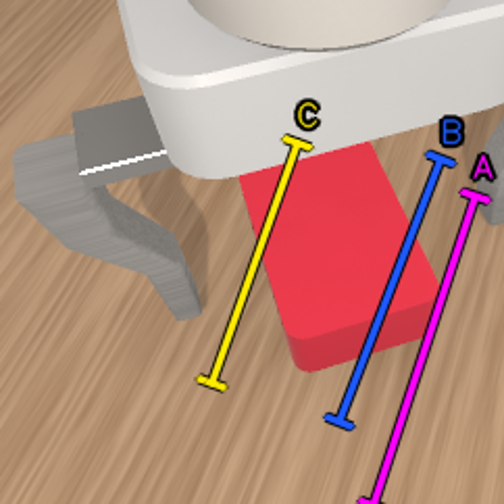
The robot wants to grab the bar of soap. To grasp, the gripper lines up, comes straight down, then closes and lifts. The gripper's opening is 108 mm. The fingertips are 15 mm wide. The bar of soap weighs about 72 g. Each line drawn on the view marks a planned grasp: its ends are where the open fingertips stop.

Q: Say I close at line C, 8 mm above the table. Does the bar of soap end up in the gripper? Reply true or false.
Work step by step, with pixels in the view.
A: Open fingertips: (211, 383) and (297, 143)
Way in: clear.
The fingers overlap it by 15 mm from their tips.
They meet a corner or a slope.
That's too steep for friction to hold.
Answer: false
